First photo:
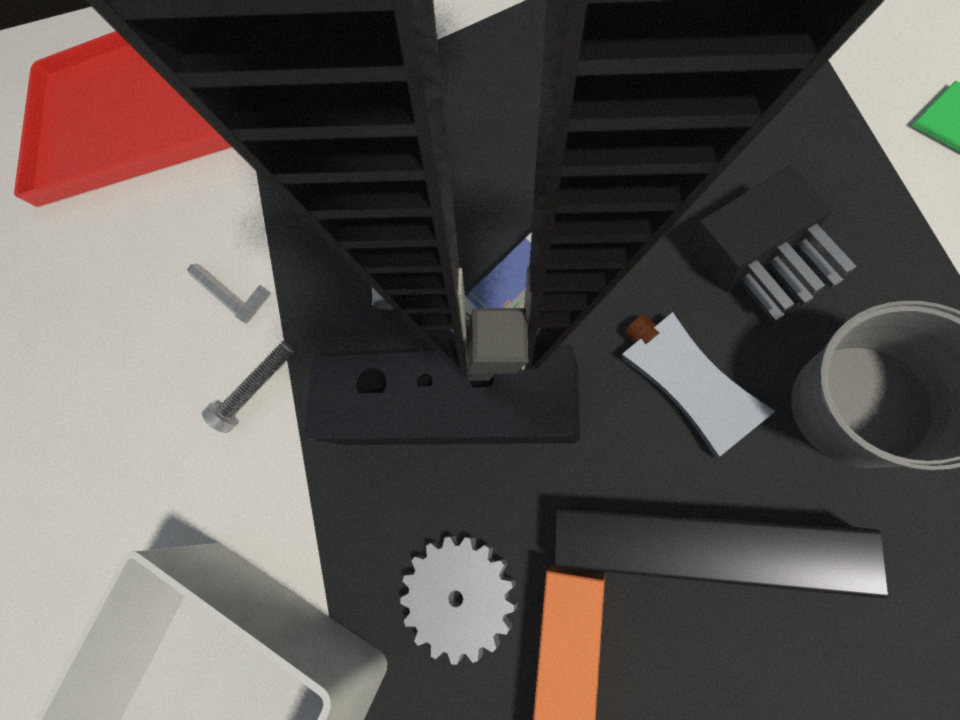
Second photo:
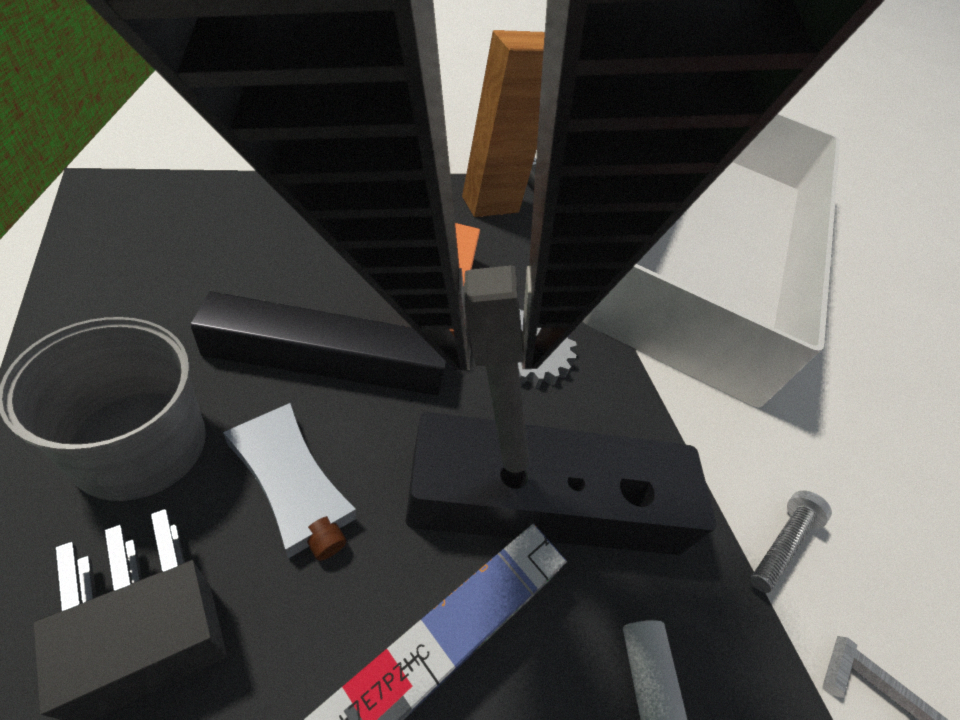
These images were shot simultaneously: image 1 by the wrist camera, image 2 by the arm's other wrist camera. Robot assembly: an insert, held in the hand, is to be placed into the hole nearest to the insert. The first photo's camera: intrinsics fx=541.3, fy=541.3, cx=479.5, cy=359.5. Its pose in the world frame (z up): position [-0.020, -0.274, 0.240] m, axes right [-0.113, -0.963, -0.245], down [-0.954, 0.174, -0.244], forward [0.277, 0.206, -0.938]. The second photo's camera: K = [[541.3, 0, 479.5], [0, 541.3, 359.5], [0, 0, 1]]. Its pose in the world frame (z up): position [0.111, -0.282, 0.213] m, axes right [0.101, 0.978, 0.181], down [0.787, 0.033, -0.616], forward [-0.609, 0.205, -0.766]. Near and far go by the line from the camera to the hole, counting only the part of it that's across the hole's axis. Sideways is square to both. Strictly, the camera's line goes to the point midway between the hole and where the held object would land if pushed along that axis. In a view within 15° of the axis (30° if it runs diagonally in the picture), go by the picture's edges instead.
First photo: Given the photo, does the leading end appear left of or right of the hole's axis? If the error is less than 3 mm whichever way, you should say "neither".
neither

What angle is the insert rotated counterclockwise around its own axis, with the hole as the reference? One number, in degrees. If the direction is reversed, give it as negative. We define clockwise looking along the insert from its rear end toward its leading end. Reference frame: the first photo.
1

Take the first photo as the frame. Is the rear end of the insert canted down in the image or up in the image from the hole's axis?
Down

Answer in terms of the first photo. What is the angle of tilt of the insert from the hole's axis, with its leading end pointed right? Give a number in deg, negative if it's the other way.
-18
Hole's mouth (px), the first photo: (481, 379)
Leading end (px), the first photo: (478, 373)
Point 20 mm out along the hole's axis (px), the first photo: (467, 367)
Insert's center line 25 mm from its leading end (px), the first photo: (484, 364)
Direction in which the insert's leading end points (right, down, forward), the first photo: [-0.07, 0.14, 0.99]
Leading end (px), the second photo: (516, 461)
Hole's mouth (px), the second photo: (513, 475)
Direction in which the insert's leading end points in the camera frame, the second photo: [0.13, 0.71, 0.70]
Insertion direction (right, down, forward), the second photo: [-0.18, 0.62, 0.77]
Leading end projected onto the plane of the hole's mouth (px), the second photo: (509, 474)
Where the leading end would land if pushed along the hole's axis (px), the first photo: (485, 379)

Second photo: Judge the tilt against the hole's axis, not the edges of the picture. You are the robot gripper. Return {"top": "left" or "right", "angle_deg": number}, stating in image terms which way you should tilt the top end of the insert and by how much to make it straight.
{"top": "right", "angle_deg": 19}

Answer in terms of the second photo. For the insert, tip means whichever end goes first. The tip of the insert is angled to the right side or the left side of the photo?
It is angled to the right side.
